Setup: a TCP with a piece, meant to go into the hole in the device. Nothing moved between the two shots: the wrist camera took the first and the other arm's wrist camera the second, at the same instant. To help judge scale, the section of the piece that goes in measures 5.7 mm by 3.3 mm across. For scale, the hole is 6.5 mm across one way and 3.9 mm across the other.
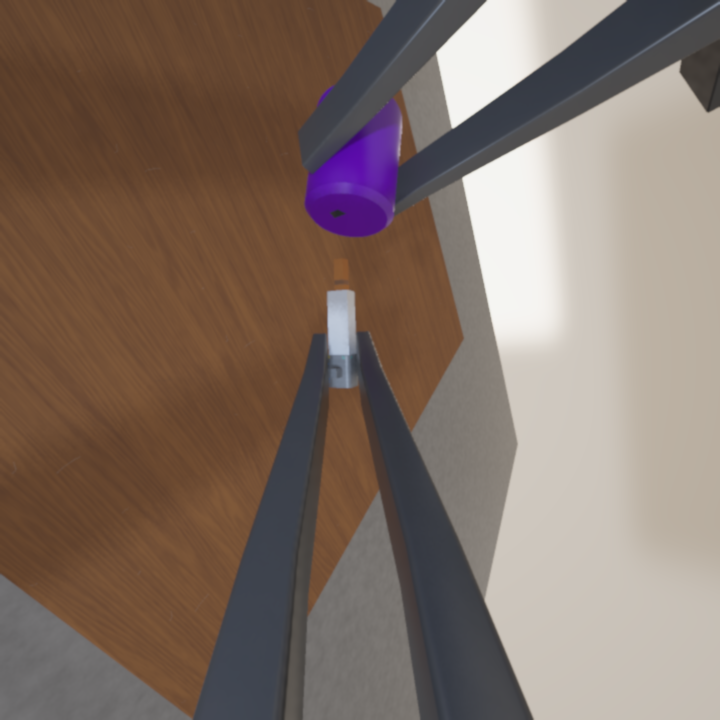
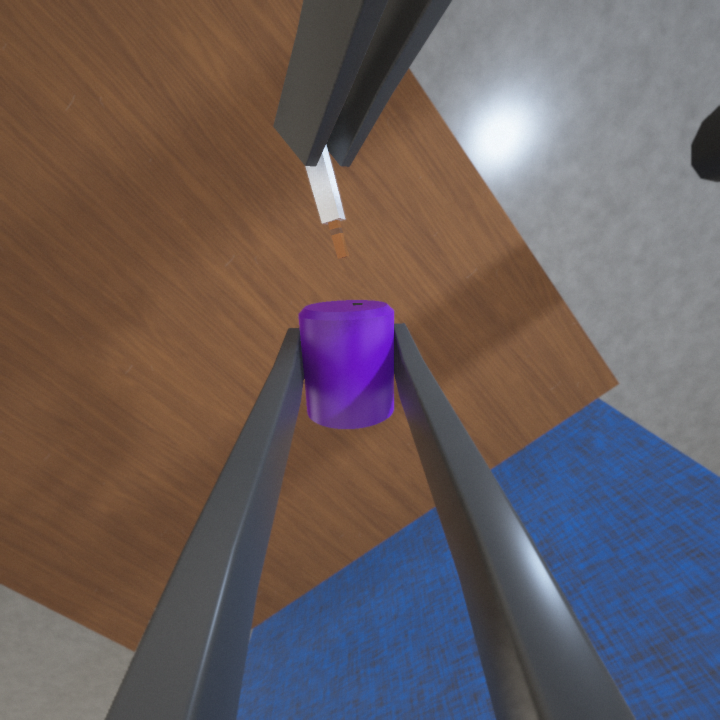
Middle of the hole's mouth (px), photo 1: (337, 213)
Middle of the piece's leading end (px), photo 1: (339, 259)
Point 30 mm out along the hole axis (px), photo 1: (328, 285)
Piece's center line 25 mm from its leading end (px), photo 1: (341, 321)
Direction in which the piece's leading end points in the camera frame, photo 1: [-0.02, -1.00, -0.08]
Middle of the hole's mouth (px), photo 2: (357, 304)
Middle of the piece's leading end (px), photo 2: (343, 257)
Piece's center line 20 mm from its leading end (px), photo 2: (328, 200)
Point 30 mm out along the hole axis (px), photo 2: (354, 220)
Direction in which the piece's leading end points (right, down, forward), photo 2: [0.26, 0.93, 0.28]
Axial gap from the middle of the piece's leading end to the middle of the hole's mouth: 17 mm
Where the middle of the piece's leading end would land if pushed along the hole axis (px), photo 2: (346, 304)
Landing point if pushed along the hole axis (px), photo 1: (344, 219)
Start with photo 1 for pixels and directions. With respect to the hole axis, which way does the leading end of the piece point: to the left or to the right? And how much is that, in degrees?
8° left
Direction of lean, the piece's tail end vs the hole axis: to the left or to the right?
Right
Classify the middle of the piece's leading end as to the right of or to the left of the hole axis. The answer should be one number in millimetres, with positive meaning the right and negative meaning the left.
+3
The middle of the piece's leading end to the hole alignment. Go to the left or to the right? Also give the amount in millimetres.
3 mm left
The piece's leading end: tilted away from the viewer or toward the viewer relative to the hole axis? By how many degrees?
10° toward
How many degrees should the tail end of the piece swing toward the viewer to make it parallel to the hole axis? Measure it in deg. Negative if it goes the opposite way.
+10
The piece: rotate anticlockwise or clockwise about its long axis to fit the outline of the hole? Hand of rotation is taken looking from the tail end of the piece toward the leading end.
Anticlockwise
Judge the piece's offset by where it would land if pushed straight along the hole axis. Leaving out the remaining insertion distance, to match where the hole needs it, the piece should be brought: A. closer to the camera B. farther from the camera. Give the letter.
A
